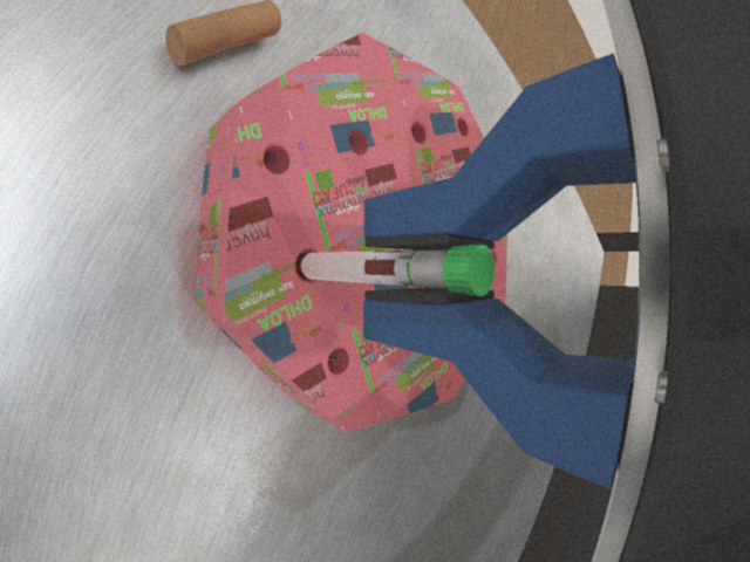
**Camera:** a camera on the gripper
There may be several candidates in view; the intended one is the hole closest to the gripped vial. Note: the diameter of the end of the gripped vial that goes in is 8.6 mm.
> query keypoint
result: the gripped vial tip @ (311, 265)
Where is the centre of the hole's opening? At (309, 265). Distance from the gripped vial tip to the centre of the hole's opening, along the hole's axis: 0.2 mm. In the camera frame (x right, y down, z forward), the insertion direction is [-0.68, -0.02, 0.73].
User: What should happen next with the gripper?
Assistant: Shift the gripped vial 1 mm toward the camera. Then slide it straight in.
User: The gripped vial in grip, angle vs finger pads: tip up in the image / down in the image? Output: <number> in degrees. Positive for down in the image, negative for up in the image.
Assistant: -1
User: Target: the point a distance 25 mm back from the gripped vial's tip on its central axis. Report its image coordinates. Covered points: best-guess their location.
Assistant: (360, 267)
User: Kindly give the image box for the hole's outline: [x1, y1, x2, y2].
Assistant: [296, 251, 321, 280]
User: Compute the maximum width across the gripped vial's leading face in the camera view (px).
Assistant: 24
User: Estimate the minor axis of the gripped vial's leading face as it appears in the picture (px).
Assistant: 20
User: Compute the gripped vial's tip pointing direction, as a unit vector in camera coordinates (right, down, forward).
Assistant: [-0.68, -0.03, 0.73]
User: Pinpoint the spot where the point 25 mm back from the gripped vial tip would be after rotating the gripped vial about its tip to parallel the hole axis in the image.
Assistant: (360, 265)
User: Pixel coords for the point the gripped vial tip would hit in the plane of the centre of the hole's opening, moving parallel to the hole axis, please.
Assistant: (311, 265)
